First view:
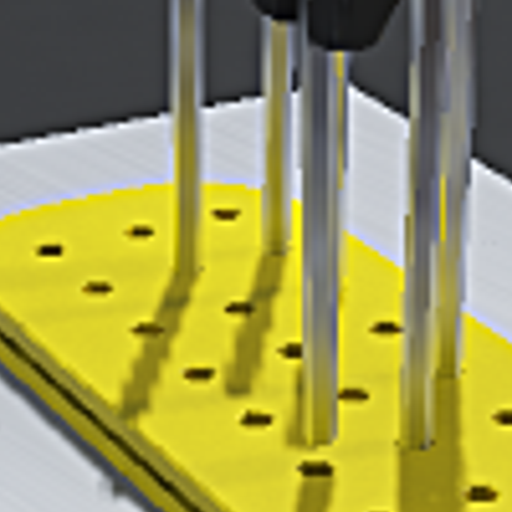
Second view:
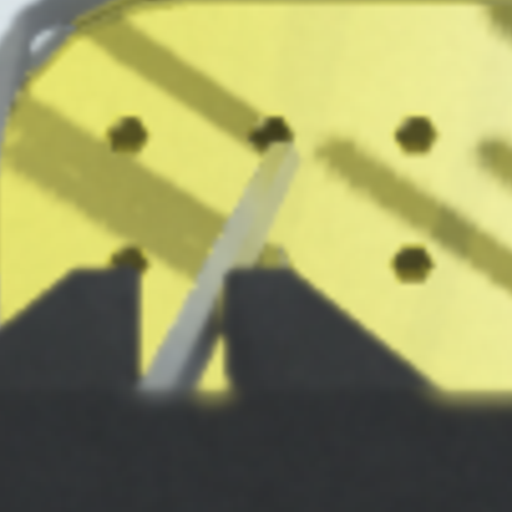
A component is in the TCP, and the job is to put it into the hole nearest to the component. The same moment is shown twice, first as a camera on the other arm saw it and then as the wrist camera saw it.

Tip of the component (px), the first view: [321, 438]
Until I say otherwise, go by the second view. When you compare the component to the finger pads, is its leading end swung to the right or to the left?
Right
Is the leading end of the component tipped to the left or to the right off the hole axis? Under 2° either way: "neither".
Right
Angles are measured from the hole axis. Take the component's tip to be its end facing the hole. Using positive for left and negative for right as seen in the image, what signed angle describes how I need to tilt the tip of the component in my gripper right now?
8°
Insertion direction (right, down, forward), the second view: [0.00, -0.24, 0.97]
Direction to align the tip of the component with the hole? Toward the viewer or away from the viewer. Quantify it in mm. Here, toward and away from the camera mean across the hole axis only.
1 mm toward
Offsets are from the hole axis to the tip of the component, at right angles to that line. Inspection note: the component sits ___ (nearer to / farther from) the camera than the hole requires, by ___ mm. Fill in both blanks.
Farther from, 1 mm
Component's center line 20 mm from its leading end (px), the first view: [319, 270]
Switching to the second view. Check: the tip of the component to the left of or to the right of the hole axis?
Right
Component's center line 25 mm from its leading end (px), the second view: [245, 231]
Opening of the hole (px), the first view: [315, 468]
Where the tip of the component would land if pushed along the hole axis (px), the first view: [320, 462]
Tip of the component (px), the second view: [282, 158]
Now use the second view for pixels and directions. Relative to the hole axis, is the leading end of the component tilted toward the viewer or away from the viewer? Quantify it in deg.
8° away
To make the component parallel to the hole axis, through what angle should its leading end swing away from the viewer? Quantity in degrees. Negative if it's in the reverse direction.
-8
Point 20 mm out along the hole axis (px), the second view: [283, 221]
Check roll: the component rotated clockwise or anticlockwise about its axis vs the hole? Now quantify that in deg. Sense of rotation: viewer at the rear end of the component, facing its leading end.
Hard to tell from this view: somewhere between 25° clockwise and 7° anticlockwise. I'd look again from closer, or from another side.
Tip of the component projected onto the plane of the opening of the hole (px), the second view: [280, 148]
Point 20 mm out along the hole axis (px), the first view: [319, 281]
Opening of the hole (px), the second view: [271, 135]
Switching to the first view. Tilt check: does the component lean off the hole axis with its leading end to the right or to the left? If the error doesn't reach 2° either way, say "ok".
ok
